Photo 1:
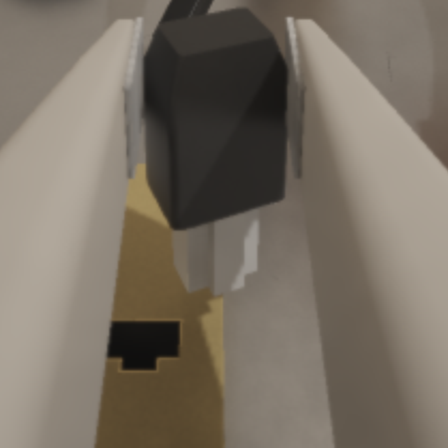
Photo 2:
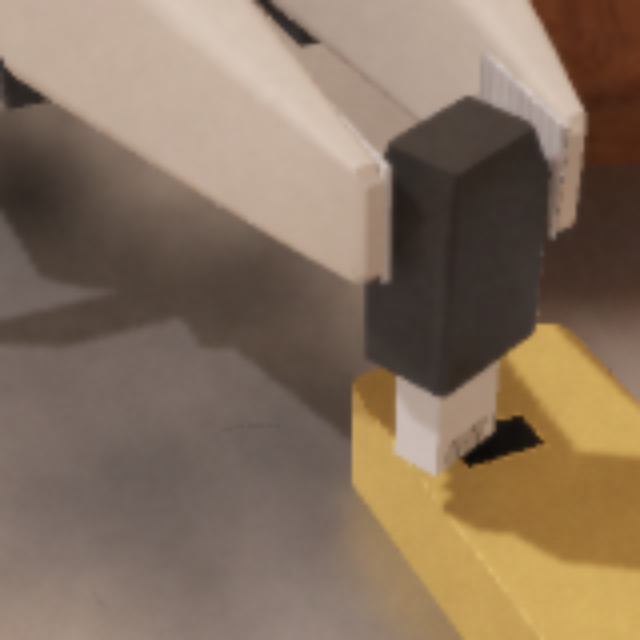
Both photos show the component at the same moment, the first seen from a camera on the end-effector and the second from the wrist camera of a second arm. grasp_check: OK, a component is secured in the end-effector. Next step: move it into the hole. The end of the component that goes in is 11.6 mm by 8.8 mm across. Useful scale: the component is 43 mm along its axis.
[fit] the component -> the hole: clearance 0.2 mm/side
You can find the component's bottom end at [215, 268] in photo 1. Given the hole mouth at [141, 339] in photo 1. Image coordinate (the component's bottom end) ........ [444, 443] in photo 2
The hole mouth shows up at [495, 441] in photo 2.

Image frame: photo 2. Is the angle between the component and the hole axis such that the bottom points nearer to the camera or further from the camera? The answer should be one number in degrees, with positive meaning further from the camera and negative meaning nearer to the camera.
+0.2

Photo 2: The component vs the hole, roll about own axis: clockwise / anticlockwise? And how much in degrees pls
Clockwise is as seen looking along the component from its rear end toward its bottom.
22.9° anticlockwise

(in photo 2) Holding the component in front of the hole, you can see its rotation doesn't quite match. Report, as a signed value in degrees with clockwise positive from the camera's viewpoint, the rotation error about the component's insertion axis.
-22.9 degrees

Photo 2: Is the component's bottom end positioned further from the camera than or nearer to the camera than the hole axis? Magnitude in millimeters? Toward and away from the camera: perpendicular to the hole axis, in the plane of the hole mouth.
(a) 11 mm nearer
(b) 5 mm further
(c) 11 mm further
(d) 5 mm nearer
a
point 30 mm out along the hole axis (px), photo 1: [132, 181]
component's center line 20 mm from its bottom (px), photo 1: [215, 164]
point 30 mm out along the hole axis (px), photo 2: [514, 247]
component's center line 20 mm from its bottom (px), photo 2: [452, 311]
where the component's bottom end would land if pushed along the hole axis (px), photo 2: [441, 492]
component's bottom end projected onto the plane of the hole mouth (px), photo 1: [215, 306]

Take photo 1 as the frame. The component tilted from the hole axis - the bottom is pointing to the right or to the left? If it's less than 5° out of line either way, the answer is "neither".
neither
